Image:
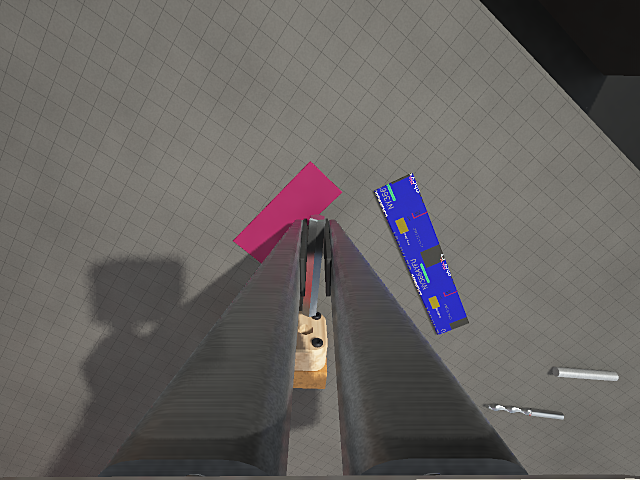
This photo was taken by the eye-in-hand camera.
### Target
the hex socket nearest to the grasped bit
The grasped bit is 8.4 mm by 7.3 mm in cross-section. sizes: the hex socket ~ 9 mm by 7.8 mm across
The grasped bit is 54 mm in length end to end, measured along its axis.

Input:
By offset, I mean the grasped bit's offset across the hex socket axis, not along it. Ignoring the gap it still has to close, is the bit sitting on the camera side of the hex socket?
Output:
No
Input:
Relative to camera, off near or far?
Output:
Far
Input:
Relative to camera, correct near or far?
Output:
Near
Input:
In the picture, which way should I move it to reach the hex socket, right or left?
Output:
left
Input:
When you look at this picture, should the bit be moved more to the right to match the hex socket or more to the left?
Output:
left
